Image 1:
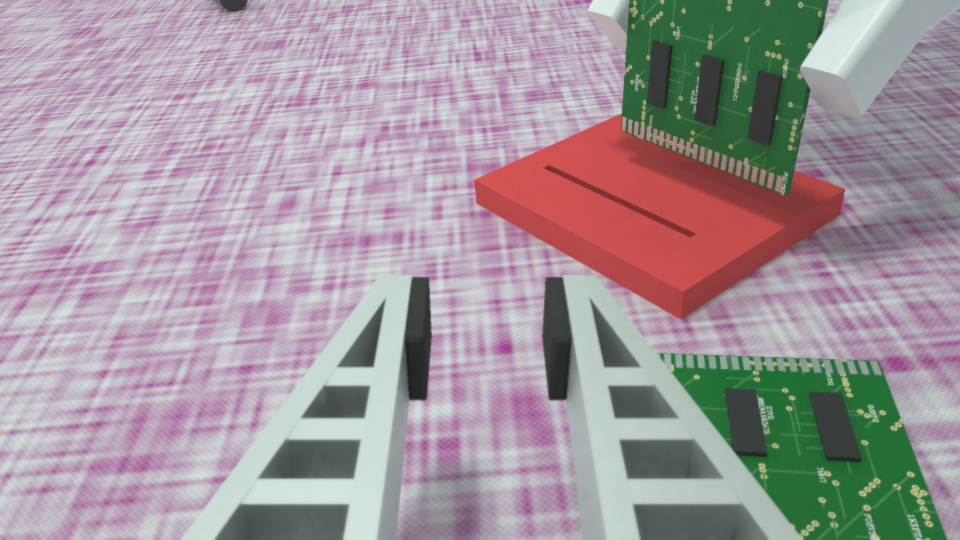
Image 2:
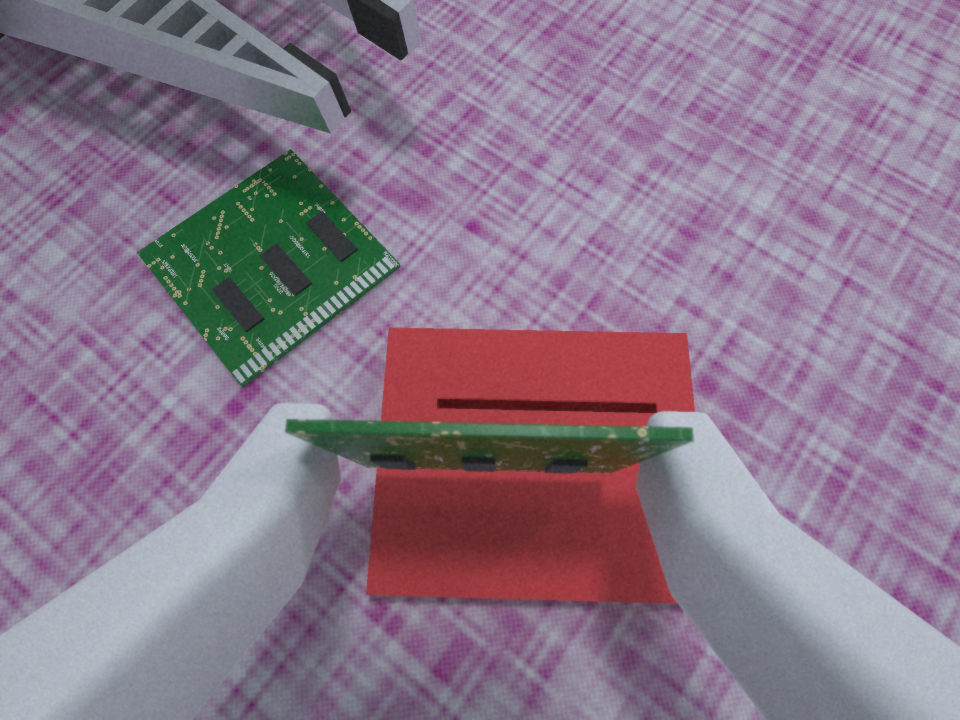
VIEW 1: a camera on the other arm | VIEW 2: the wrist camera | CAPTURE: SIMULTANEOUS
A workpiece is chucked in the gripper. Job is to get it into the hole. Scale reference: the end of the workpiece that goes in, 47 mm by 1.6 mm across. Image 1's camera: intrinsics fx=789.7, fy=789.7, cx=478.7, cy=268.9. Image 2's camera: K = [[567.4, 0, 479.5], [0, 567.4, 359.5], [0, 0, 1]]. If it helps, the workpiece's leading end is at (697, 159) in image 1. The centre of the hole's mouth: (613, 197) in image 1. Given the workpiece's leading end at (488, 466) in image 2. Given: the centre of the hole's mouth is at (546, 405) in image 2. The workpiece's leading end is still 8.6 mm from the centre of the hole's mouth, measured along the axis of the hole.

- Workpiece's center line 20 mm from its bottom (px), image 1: (708, 75)
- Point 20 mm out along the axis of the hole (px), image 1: (614, 119)
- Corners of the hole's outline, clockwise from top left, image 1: (543, 167), (549, 164), (696, 232), (690, 236)
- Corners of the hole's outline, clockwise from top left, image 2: (437, 398), (656, 403), (657, 412), (436, 408)
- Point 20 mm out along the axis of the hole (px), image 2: (557, 377)
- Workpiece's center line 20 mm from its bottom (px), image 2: (488, 455)
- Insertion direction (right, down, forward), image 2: [0.01, 0.33, 0.94]
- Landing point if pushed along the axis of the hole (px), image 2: (488, 472)
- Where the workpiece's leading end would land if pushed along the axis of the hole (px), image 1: (695, 192)

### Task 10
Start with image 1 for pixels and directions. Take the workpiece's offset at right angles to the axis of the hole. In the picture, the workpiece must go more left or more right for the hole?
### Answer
More left

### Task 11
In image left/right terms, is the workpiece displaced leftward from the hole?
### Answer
No

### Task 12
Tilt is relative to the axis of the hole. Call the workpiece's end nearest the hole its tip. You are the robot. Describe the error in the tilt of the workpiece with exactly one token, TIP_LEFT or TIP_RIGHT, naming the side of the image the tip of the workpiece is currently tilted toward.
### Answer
TIP_LEFT

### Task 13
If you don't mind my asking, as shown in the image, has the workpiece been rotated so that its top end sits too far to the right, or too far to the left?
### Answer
Its top end sits 3° too far to the right.

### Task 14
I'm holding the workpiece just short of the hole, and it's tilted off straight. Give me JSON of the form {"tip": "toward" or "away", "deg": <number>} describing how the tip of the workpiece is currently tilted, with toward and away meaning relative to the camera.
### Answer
{"tip": "toward", "deg": 3}

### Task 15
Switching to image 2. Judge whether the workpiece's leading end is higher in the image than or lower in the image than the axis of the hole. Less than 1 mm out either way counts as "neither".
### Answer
Lower

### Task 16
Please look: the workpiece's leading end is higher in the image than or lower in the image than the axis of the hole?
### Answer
Lower
